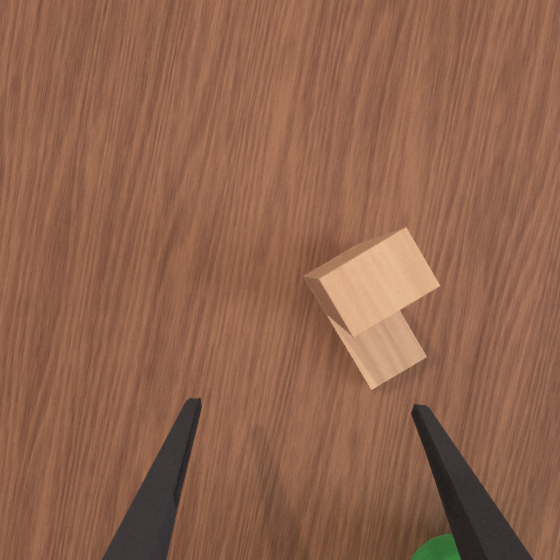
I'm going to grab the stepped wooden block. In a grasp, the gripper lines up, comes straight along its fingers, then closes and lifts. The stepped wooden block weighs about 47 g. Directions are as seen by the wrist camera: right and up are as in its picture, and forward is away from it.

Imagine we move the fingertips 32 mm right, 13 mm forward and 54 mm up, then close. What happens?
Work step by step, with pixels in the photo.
Open fingertips: (279, 271) and (473, 277)
Their height above the table: 41 mm
Way in: clear.
The fingers overlap it by 40 mm from their tips.
Width at the pads: 41 mm
Once gripped, the pads press on it head-on.
Weight: about 47 g
Center of mass: (359, 292)
The pads can hold that.
Answer: It's held firmly, and lifts cleanly.

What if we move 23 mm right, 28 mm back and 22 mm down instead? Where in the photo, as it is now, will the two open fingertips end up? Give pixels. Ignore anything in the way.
(250, 500) and (514, 507)

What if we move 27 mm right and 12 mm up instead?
(268, 374) and (479, 380)
